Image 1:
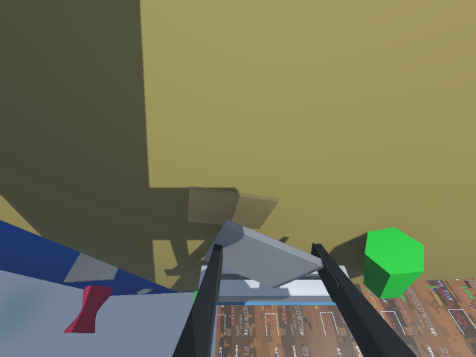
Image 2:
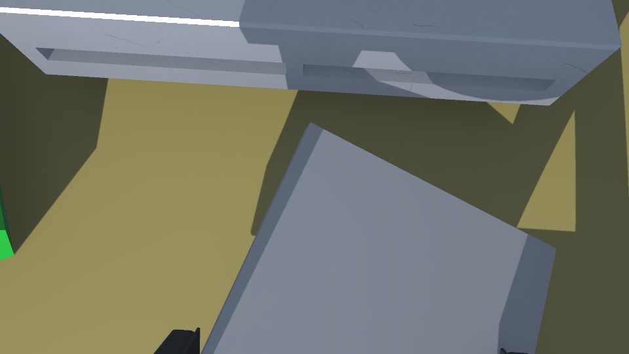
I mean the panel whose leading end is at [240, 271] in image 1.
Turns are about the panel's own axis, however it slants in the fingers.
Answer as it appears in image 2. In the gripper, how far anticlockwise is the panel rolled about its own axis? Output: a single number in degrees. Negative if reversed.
-14.5
